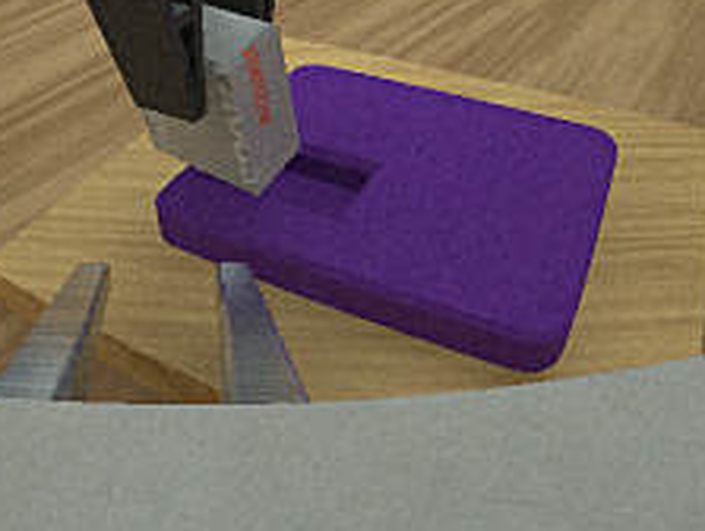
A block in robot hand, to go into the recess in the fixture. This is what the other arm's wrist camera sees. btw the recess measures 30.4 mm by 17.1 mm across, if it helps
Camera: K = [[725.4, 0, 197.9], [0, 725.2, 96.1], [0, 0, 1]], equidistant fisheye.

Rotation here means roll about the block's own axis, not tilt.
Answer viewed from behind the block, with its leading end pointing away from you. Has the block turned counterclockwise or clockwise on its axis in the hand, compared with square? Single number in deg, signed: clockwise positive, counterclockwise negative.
7

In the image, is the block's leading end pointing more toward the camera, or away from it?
away
